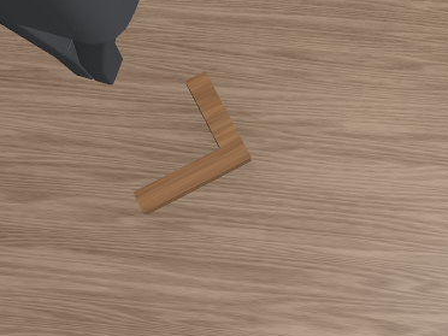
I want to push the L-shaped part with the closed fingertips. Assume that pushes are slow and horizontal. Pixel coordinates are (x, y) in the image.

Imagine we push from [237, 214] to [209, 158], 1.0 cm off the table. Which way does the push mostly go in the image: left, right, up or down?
up

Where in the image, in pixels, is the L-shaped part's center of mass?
[201, 149]

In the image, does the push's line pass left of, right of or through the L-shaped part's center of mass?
Through it

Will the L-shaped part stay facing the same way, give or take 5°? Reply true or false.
true
